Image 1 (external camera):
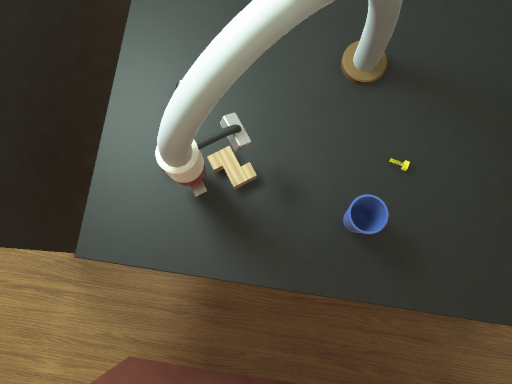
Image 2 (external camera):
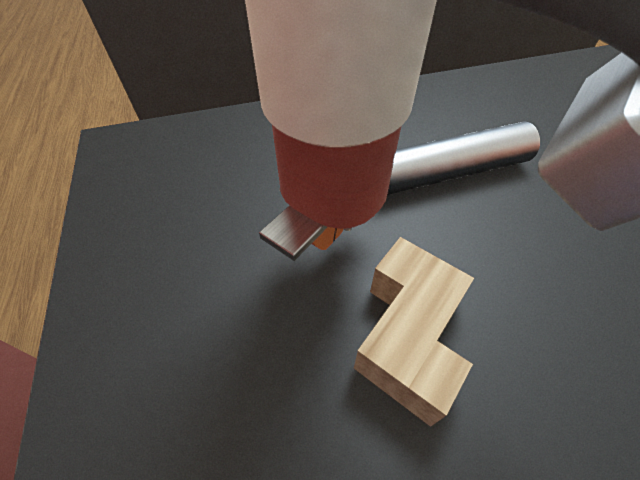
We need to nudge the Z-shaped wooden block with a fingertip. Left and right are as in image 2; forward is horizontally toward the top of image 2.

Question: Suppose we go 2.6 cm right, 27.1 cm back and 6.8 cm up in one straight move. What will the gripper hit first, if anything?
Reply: Nothing
